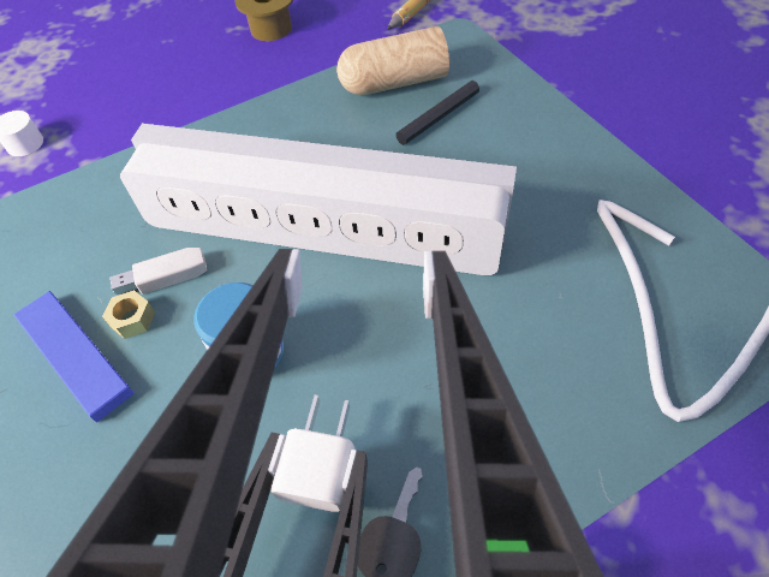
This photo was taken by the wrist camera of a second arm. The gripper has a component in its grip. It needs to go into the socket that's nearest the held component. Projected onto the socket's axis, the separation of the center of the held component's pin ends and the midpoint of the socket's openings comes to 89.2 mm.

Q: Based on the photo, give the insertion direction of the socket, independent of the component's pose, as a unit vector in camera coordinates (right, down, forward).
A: [0.22, -0.81, 0.55]

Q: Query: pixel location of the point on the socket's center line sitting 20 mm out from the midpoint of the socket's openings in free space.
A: (357, 261)

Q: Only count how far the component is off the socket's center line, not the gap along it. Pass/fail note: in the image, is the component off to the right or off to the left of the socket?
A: Off to the right

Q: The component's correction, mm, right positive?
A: -7.2 mm

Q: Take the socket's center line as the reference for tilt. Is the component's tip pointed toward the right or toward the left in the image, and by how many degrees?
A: Toward the left, 2°

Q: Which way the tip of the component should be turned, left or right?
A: It should be turned to the right.

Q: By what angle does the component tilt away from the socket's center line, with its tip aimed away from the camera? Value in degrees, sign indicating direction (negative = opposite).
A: -2

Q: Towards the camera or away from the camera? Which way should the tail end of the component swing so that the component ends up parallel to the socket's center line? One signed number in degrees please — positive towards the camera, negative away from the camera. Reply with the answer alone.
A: 2

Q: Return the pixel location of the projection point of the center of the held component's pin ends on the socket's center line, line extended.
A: (315, 394)

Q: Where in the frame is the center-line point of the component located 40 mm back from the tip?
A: (306, 498)

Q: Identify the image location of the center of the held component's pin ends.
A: (332, 400)

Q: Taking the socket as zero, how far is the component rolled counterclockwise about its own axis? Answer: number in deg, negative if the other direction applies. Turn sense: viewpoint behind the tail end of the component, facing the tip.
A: -1

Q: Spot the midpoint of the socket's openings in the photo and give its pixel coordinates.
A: (367, 229)

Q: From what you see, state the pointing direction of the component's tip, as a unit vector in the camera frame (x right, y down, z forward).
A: [0.20, -0.83, 0.52]

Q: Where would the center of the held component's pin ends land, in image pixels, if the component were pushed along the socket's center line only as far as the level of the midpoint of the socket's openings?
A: (381, 234)
